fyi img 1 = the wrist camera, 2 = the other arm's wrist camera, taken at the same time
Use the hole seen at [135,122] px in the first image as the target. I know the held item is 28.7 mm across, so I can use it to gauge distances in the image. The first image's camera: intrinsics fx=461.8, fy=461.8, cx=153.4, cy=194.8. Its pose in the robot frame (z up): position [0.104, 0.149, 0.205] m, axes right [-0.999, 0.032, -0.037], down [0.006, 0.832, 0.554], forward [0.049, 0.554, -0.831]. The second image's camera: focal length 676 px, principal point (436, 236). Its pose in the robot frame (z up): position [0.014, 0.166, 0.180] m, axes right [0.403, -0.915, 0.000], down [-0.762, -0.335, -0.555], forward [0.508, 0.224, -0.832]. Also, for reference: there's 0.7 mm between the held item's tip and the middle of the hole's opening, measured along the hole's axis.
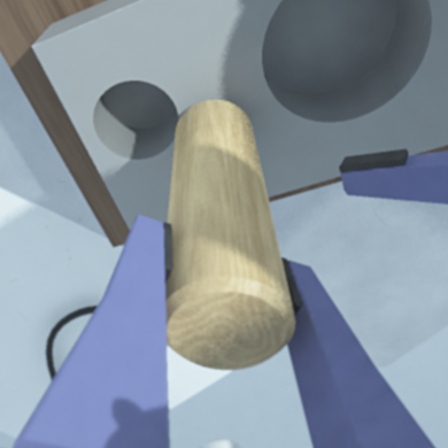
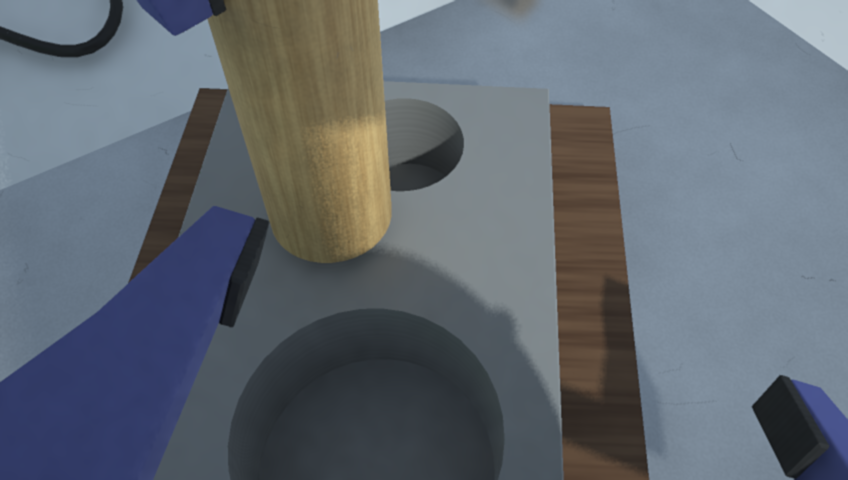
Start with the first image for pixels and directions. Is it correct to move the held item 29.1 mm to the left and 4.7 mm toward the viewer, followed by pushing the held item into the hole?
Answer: No. Tilt the held item's rear end 2° to the right, pivoting on its tip. Then make that move, and push it straight in.
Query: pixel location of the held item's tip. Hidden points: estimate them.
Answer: (213, 133)
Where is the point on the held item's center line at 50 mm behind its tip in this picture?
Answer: (218, 211)
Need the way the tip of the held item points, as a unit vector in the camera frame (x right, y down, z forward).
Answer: [0.08, -0.56, 0.83]
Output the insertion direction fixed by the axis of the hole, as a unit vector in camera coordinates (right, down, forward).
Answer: [0.04, -0.55, 0.83]
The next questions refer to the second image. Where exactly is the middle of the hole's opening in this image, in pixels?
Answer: (402, 142)
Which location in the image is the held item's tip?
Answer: (332, 218)
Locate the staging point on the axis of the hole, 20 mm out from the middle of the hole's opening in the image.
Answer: (399, 85)
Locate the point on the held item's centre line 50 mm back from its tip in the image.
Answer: (301, 48)
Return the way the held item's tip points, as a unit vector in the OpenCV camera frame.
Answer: [-0.01, 0.59, 0.81]
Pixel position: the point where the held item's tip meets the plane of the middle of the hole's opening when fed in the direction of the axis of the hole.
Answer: (332, 219)
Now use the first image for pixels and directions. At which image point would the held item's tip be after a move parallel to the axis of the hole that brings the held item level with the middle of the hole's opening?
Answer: (213, 132)
